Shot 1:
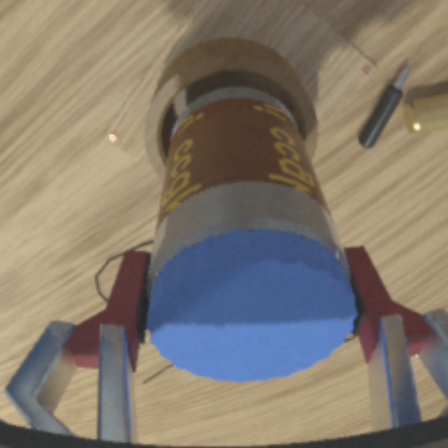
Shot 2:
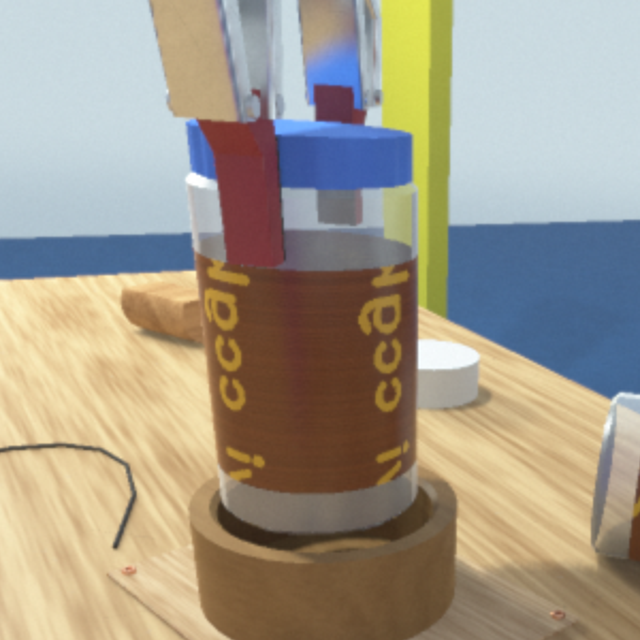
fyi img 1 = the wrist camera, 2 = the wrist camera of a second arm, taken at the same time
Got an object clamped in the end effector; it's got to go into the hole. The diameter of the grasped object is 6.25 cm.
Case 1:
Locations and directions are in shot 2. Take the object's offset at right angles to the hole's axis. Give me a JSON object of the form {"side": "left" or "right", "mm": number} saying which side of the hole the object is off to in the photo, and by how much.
{"side": "left", "mm": 1.6}
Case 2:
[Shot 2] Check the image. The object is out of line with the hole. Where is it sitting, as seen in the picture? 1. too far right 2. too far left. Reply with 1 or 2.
2
